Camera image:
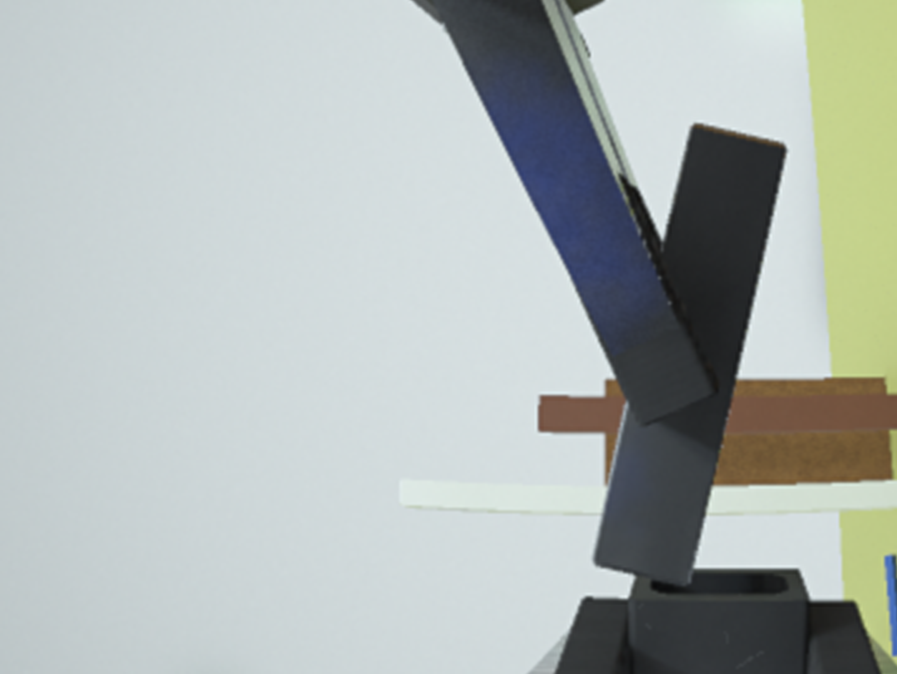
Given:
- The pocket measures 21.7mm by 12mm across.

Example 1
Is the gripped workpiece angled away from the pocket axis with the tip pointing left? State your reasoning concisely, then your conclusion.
Tip at (640, 573)
50 mm back along its center line: (715, 239)
If it were straight, that would be at (642, 230)
The difference has a component of 73.2 px right
At about 6.96 px/mm, that's 73.2 / 6.96 = 10.5 mm
Its back end leans asin(10.5 / 50) = 12° that way, so its tip points left
Final answer: yes

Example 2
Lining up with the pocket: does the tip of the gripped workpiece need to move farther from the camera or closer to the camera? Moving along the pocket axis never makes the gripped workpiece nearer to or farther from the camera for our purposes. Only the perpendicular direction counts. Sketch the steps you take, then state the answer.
Tip at (640, 573), pocket at (719, 583)
Gap along the axis ≈ 4.5 mm
Pushed straight in, it lands at (640, 602)
Its miss has a component of 19.4 px closer to the camera
Scale that way ≈ 1.99 px/mm
Offset = 19.4 / 1.99 = 9.7 mm
Final answer: farther

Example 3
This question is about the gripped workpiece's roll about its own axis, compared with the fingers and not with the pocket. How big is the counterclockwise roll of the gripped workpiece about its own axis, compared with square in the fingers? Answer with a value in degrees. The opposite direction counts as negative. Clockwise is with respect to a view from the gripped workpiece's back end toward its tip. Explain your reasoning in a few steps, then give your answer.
Across its tip, its midline runs from (595, 563) to (685, 583)
Square in the fingers, that would run from (595, 562) to (685, 583)
So it's rolled about 2° counterclockwise
Final answer: 2
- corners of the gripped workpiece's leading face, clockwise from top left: (596, 560), (685, 579), (685, 587), (593, 566)
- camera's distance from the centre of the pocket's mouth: 13.7 cm
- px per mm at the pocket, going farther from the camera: 1.9
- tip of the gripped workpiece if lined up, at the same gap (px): (719, 556)
